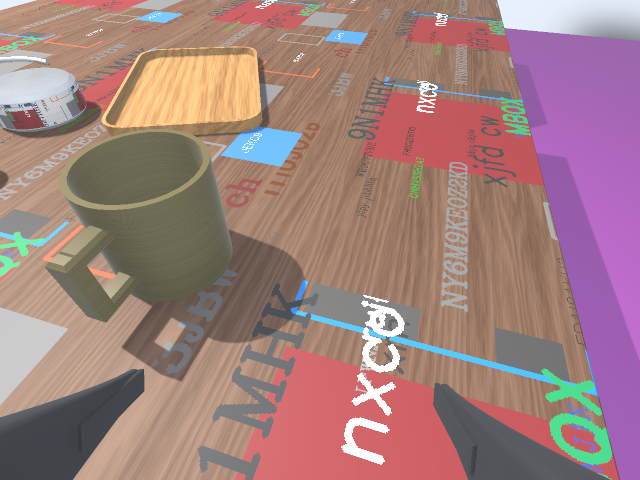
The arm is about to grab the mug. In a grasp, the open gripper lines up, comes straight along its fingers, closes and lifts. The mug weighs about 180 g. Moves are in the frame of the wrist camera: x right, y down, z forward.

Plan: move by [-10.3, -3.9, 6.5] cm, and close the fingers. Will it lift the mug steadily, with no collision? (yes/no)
yes
